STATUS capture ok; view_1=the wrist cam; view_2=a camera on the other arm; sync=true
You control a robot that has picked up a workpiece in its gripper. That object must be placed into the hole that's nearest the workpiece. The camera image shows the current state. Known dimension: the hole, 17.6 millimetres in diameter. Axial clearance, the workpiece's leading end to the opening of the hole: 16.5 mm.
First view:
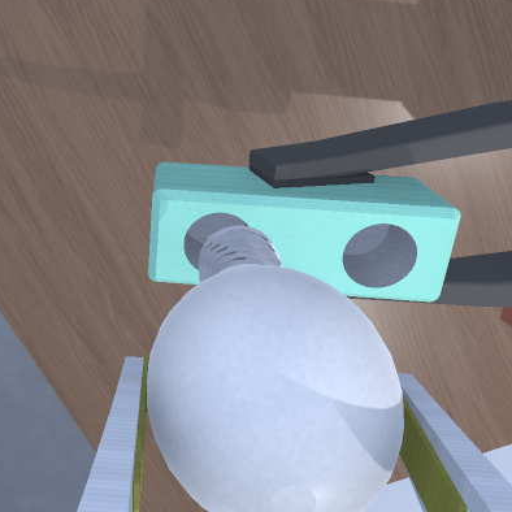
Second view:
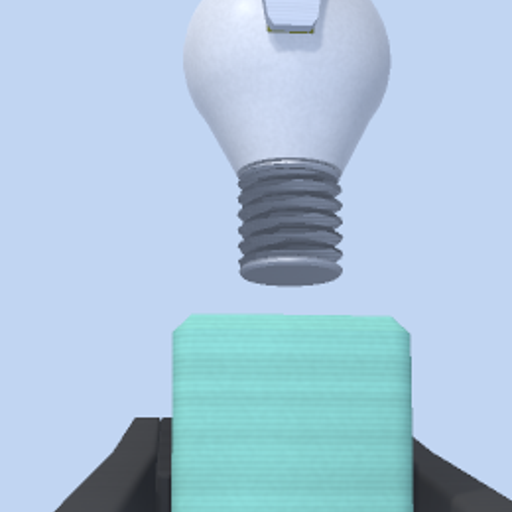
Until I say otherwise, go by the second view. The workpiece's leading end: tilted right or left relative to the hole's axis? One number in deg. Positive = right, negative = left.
0.0

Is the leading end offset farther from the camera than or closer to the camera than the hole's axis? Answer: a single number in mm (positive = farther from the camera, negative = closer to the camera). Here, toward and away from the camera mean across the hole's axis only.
-2

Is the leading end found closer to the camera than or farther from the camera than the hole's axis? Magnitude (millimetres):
2 mm closer

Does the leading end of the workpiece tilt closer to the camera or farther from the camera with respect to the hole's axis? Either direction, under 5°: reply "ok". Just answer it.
ok
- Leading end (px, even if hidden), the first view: [237, 259]
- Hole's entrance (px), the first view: [219, 245]
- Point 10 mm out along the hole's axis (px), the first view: [222, 265]
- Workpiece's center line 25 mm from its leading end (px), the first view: [254, 332]
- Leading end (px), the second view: [290, 275]
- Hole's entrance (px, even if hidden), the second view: [256, 380]
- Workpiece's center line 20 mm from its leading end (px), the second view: [289, 157]
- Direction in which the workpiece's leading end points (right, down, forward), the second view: [0.00, 1.00, -0.04]
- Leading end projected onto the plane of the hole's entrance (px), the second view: [292, 379]
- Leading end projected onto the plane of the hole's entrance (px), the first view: [229, 226]

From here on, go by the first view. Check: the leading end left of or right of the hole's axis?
Right

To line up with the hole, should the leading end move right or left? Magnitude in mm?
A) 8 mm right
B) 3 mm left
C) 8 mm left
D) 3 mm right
B
